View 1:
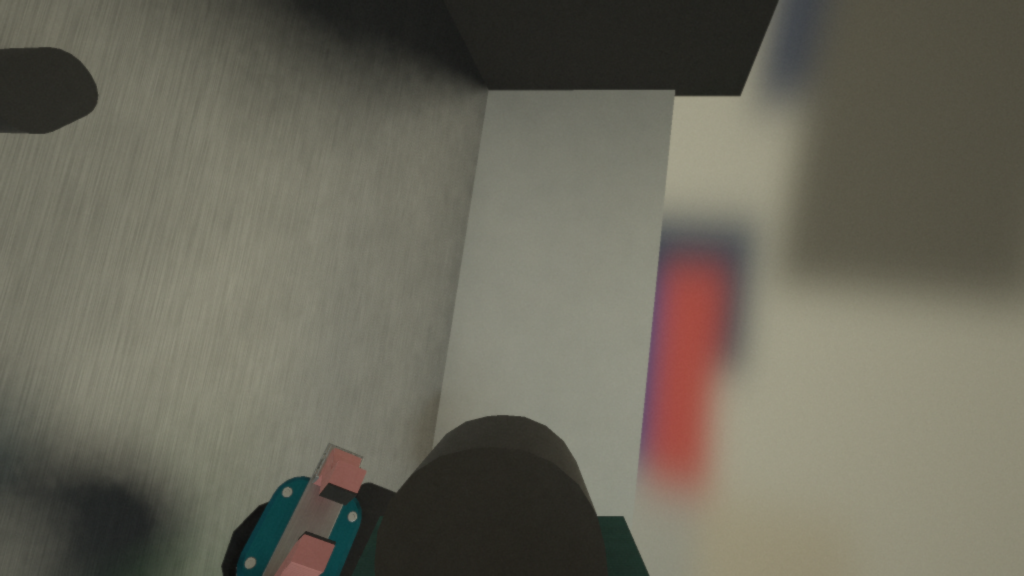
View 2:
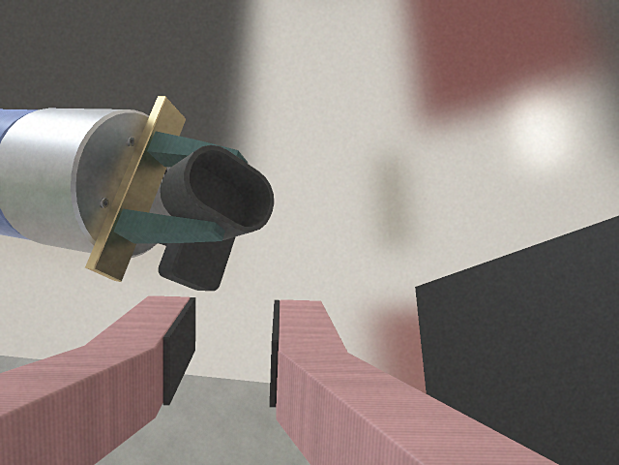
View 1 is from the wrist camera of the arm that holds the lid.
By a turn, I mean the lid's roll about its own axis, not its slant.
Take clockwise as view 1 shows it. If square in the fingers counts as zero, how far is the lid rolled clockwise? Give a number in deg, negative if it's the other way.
-5
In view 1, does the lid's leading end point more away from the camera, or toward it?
Away
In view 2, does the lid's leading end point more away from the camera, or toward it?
Toward
